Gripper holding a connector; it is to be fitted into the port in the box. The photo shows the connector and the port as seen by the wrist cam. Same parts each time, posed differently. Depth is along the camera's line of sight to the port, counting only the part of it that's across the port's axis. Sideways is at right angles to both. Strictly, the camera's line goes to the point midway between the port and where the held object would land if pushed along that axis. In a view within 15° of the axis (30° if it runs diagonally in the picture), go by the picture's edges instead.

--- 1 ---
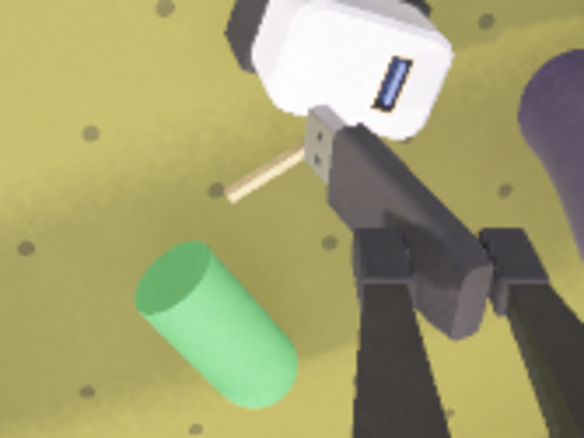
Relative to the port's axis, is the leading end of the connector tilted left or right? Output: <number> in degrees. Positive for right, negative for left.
-15

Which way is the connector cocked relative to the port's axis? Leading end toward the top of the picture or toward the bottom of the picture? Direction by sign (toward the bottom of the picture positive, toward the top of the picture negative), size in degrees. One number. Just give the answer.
-8

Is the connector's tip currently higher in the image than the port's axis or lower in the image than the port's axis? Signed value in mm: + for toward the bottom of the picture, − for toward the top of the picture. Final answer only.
3.2

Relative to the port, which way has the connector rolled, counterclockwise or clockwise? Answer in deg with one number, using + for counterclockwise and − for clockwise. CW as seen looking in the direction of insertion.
19

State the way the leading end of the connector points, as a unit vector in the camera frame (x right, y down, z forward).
[-0.43, -0.60, 0.67]

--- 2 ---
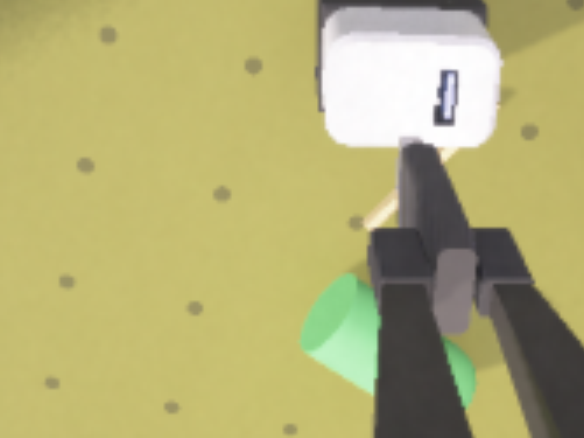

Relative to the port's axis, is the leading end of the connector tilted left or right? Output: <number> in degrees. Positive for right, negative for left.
-2

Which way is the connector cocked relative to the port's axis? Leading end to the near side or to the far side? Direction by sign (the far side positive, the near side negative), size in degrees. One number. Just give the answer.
2

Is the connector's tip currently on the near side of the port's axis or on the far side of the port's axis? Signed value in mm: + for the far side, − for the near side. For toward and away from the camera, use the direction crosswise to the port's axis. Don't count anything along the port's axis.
6.8

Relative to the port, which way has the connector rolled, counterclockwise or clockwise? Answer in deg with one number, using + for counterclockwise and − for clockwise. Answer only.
0

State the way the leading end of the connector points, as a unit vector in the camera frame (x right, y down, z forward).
[0.00, -0.47, 0.88]

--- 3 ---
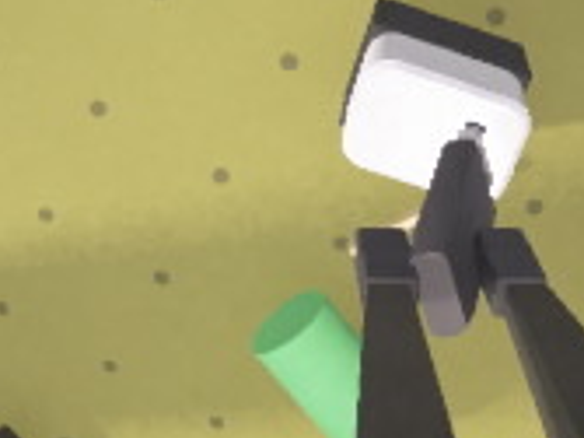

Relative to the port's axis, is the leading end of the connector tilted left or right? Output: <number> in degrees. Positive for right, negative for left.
9

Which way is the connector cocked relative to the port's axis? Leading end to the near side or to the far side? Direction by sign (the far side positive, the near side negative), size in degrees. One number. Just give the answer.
0

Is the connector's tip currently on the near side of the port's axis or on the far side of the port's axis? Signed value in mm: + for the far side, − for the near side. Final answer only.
-0.7

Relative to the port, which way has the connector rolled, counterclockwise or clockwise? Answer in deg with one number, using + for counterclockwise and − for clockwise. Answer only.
36

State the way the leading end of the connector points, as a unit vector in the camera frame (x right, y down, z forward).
[0.30, -0.51, 0.81]

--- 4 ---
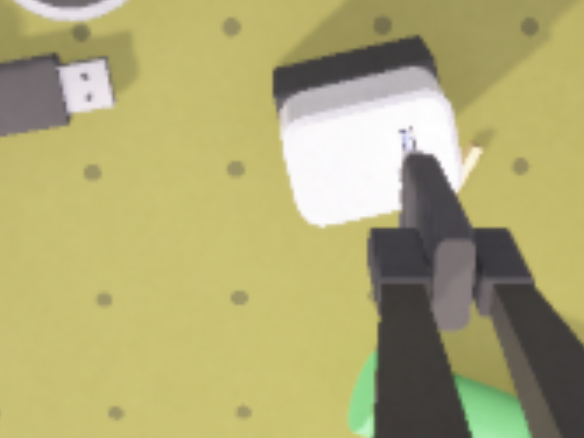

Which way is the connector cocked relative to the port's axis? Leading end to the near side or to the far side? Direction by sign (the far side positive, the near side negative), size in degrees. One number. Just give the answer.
2

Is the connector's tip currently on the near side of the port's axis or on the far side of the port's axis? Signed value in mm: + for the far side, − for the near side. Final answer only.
2.0

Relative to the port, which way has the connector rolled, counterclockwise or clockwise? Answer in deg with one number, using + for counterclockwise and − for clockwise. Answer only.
-14

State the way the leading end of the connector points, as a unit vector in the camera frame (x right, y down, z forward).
[0.02, -0.40, 0.92]

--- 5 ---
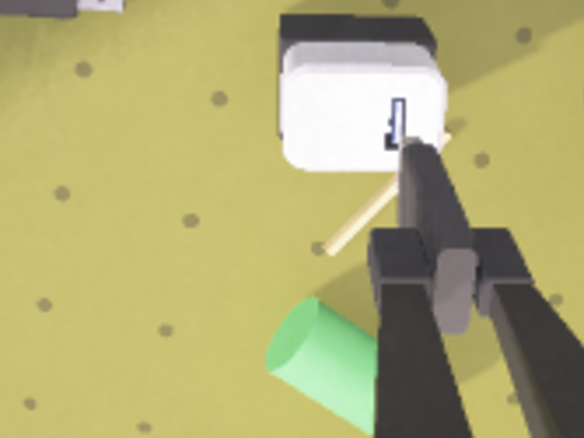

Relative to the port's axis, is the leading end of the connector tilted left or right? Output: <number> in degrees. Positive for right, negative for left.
0

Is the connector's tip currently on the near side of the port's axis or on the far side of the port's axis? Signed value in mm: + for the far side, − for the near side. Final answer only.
0.0

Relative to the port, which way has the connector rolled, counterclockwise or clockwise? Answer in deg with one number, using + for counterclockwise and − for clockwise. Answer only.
0

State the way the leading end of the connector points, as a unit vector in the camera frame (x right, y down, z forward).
[0.00, -0.47, 0.88]

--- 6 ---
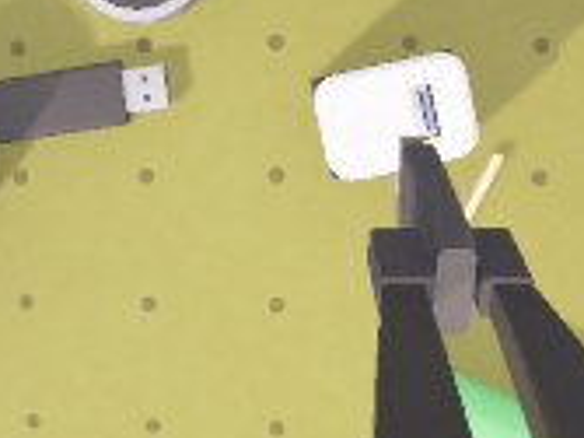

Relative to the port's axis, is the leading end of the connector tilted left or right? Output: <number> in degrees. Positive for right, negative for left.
-4

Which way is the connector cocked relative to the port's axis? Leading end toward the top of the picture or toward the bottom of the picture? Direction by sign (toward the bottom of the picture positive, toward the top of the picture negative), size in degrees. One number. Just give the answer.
-18

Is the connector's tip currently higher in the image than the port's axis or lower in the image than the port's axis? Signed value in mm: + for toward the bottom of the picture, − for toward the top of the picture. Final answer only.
9.1

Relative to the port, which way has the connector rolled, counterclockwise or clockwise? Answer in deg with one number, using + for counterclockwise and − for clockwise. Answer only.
-14

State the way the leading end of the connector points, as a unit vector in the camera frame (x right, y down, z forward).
[0.00, -0.47, 0.88]

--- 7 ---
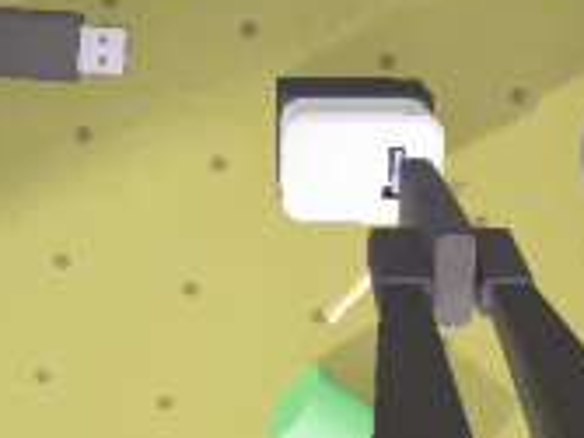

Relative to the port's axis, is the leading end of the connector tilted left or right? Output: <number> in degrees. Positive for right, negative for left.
0

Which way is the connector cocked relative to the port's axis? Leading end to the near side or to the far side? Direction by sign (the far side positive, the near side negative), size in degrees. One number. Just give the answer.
0

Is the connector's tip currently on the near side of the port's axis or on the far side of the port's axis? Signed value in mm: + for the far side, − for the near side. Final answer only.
-2.8

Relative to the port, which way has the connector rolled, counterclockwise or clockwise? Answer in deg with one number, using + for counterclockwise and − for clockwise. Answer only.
2

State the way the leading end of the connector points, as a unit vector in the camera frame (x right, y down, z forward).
[0.00, -0.36, 0.93]

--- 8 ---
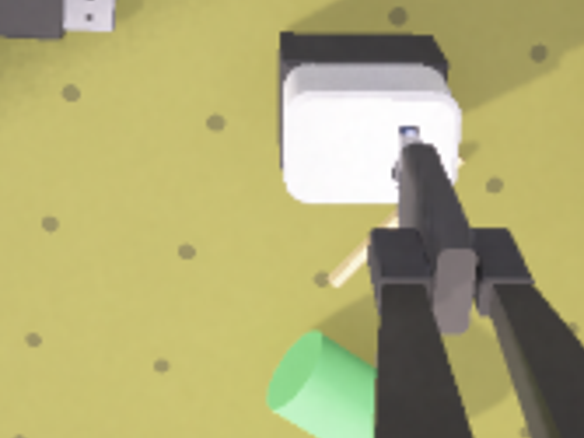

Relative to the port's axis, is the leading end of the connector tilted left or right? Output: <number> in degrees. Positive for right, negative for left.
0

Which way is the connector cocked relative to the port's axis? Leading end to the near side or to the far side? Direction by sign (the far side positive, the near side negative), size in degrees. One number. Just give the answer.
0

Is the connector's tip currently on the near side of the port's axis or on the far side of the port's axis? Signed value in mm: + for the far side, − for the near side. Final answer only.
0.0

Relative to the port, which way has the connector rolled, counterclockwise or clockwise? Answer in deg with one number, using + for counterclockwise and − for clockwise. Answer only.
0

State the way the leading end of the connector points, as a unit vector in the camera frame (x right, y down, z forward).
[0.00, -0.47, 0.88]
